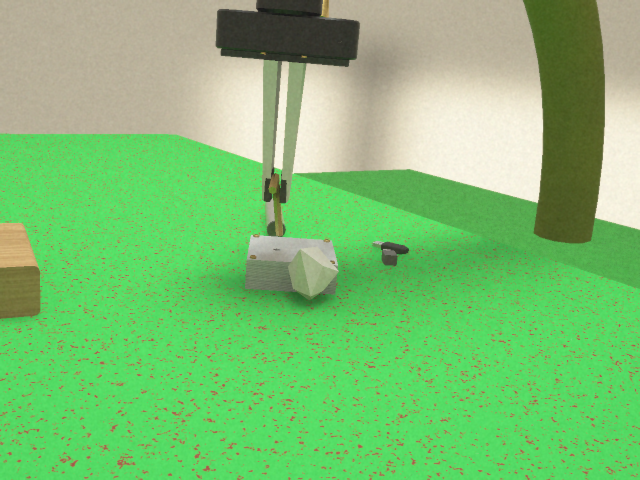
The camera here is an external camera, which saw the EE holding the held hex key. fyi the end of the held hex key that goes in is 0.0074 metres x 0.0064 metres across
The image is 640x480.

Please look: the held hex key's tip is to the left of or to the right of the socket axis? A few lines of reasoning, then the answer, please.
Bottom at (279, 234), socket at (276, 249)
Gap along the axis ≈ 14.9 mm
Pushed straight in, it lands at (278, 249)
Its miss has a component of 1.6 px right
Scale that way ≈ 1.06 px/mm
Offset = 1.6 / 1.06 = 1.5 mm
Answer: Right
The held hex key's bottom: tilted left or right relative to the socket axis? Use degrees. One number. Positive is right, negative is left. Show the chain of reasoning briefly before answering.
Bottom at (279, 234)
50 mm back along its center line: (276, 188)
If it were straight, that would be at (283, 182)
The difference has a component of 6.8 px left
At about 1.1 px/mm, that's 6.8 / 1.1 = 6.2 mm
Its rear end leans asin(6.2 / 50) = 7° that way, so its bottom points right
Answer: 7
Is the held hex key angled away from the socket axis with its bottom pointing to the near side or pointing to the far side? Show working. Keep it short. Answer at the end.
If it were straight, the held hex key would be seen about 75° from end-on
It's seen about 56° from end-on
Its rear end leans 75 - 56 = 19° to the near side, so its bottom points to the far side
Answer: Far side
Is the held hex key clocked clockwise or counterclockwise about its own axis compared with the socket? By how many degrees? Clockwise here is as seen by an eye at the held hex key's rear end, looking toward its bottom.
Hard to tell from this view: probably between 47 degrees clockwise and 12 degrees counterclockwise. A closer look or another angle would help.
